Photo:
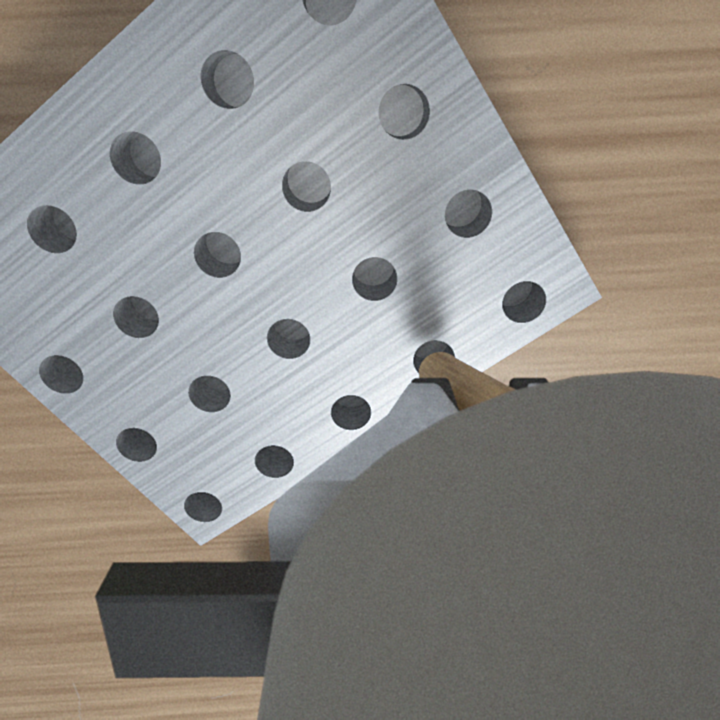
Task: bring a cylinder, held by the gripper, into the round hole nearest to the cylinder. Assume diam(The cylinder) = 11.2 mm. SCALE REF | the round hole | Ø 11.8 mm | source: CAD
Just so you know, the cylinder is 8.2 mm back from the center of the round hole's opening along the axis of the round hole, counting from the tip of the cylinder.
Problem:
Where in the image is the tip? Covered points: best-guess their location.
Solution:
x=438, y=372

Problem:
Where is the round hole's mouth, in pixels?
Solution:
x=434, y=359

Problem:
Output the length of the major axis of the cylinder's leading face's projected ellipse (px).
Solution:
33

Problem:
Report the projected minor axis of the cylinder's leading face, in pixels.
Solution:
31

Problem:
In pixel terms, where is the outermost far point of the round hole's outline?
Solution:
x=439, y=377

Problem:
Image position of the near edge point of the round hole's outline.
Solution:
x=428, y=341

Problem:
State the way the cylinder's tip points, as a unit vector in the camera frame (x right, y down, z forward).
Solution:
[-0.12, -0.15, 0.98]

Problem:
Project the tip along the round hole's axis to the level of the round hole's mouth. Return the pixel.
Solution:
x=434, y=359

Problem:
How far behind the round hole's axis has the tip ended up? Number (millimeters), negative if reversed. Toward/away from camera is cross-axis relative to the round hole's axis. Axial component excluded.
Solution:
0

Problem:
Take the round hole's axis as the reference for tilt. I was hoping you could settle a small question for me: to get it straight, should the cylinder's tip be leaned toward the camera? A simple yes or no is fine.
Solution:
Yes

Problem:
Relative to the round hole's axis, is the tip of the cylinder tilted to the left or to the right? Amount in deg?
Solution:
10° left

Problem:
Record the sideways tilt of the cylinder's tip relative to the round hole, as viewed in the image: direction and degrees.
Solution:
Left, 10°
